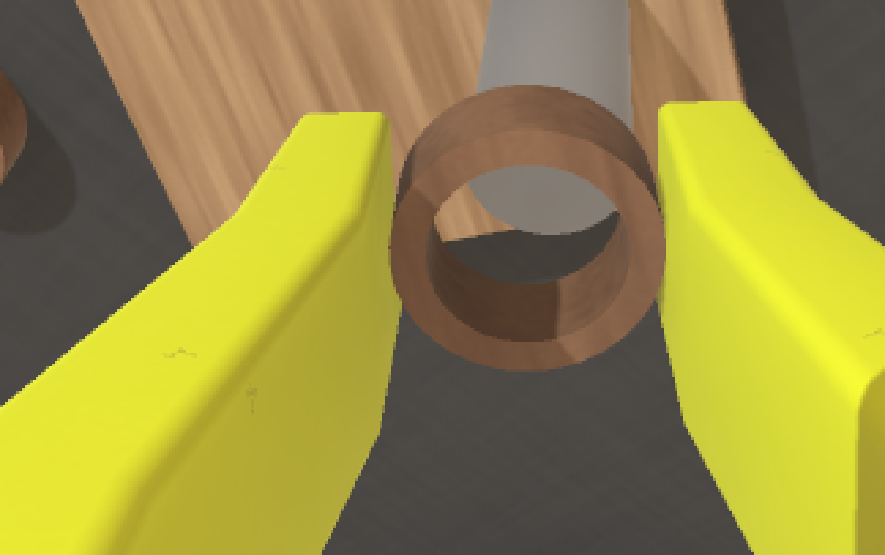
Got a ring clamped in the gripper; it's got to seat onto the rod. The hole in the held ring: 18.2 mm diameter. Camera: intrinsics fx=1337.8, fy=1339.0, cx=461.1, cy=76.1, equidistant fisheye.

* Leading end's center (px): [526, 203]
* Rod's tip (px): [548, 168]
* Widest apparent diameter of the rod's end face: 168 px
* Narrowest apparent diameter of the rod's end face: 137 px
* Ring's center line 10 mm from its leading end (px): [527, 255]
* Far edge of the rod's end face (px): [543, 234]
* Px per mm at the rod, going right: 10.3
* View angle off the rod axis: 35°
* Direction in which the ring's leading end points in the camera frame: [0.03, -0.38, 0.93]
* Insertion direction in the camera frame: [0.09, -0.51, 0.85]
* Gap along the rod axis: 4 mm
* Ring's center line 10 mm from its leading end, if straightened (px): [520, 269]
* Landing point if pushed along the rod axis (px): [528, 179]

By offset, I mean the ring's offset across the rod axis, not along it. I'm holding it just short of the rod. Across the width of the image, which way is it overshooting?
To the left.

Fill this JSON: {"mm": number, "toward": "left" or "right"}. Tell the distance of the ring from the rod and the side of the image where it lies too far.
{"mm": 2, "toward": "left"}

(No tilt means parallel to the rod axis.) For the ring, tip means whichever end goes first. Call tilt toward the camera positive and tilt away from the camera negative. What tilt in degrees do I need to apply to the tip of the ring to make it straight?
+9°

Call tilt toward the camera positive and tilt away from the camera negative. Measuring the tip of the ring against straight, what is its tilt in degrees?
-9°

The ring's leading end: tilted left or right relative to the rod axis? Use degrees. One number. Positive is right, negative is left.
-3

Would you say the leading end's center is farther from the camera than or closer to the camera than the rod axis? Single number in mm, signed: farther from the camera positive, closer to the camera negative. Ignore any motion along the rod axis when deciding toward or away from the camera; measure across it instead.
2

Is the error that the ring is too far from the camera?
Yes
